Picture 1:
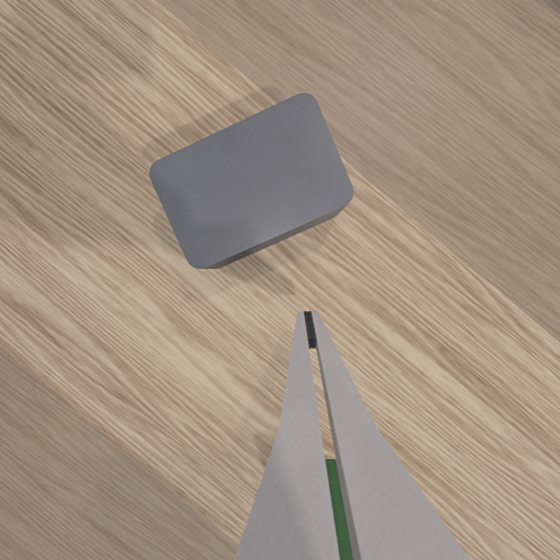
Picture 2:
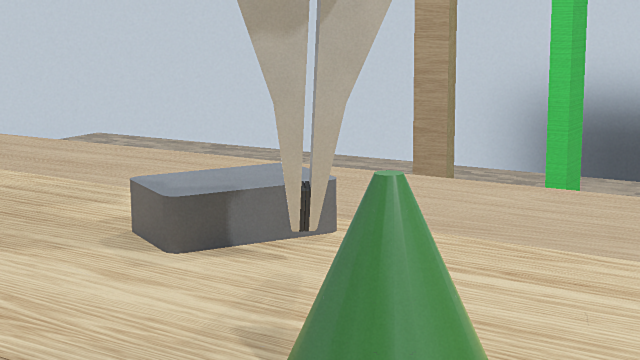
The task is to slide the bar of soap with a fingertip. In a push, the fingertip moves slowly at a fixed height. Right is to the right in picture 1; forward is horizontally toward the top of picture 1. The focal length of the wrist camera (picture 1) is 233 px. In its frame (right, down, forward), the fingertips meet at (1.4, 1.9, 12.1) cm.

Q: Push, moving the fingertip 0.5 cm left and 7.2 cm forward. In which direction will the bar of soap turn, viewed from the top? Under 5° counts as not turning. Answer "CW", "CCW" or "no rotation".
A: CCW

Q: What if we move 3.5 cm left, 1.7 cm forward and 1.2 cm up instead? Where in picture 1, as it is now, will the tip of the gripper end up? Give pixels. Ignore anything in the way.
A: (234, 284)
